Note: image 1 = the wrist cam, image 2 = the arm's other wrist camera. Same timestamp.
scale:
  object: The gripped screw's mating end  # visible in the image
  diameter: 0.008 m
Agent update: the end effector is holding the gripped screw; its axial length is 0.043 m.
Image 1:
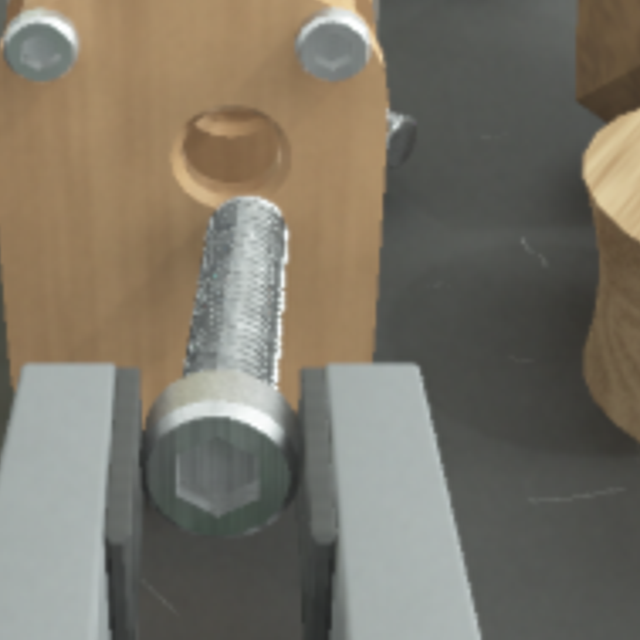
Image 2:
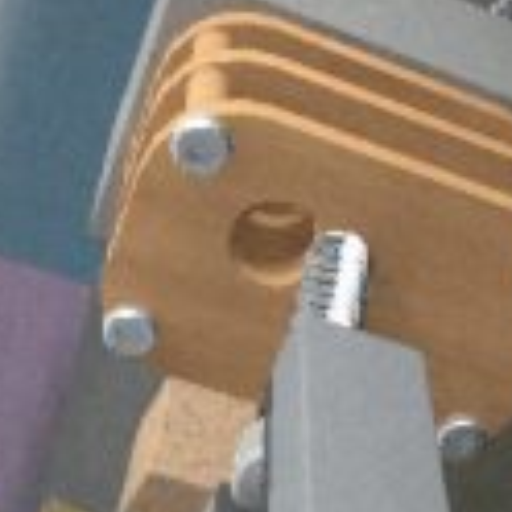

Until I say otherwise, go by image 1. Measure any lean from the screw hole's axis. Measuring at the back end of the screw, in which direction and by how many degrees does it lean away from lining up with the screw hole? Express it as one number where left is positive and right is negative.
+4°
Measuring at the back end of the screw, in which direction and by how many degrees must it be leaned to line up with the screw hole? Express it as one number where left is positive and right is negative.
-4°
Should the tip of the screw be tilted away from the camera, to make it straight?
No
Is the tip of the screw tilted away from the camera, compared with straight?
Yes
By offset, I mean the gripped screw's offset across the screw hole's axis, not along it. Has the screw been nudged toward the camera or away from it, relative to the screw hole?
Away from it
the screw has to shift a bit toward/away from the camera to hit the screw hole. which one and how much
toward, 7.8 mm
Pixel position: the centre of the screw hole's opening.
(231, 158)
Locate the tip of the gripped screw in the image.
(247, 230)
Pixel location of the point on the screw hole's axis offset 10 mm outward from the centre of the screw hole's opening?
(232, 212)
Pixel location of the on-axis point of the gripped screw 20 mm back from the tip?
(235, 328)
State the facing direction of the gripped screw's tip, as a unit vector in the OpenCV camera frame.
[0.06, -0.55, 0.84]
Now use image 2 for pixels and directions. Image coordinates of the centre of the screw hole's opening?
(275, 244)
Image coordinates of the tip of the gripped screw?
(341, 258)
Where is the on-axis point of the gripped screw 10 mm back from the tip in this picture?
(332, 304)
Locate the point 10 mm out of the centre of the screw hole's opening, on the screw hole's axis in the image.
(275, 289)
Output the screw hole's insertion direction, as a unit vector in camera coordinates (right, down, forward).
[0.00, -0.64, 0.77]
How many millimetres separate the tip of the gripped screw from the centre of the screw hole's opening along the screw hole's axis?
0.6 mm
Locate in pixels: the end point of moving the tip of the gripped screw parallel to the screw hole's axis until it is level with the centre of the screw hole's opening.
(341, 255)
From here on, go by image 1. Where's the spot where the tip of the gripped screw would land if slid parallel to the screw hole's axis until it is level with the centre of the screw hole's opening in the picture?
(247, 227)
